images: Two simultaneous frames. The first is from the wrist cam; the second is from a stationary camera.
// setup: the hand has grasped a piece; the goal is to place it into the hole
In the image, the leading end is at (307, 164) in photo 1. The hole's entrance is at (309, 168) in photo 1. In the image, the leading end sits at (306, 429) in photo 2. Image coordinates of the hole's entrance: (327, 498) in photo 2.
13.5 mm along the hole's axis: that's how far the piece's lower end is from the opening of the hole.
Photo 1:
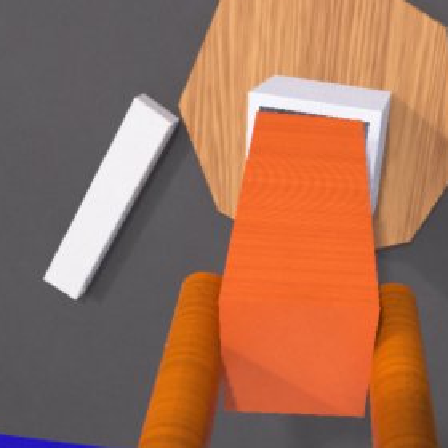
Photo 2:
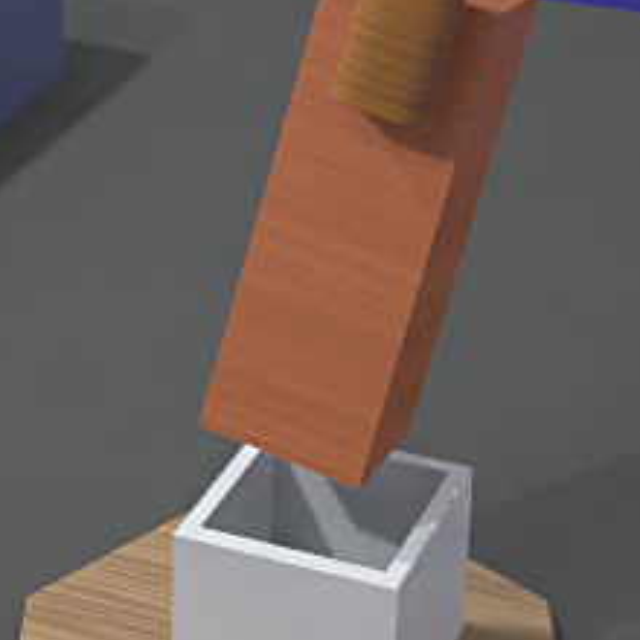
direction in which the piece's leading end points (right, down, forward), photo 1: [-0.03, -0.65, 0.76]
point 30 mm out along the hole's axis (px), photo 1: (291, 195)
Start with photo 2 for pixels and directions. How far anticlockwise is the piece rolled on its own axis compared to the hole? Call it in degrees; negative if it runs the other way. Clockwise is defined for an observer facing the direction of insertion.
1
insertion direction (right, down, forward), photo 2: [-0.04, 0.95, 0.30]
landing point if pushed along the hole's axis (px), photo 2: (303, 489)
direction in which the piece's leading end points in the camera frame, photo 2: [-0.27, 0.95, 0.18]
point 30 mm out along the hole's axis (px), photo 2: (332, 363)
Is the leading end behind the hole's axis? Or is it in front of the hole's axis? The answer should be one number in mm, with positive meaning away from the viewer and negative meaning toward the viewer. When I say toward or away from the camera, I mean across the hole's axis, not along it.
3.2
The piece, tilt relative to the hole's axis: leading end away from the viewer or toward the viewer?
toward
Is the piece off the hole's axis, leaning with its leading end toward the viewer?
yes
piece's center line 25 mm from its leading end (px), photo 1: (305, 202)
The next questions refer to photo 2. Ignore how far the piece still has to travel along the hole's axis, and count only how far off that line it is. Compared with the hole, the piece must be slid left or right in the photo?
Right
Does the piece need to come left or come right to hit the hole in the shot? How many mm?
Right, 4.8 mm
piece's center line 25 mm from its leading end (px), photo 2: (339, 313)
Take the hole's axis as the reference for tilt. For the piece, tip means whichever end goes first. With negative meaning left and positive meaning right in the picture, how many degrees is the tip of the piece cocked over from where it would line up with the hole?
-13°
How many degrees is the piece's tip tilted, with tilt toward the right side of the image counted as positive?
-13°
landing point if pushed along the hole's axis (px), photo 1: (314, 153)
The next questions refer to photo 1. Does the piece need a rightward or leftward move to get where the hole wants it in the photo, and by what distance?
Leftward, 2.1 mm
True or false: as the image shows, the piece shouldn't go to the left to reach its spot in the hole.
False
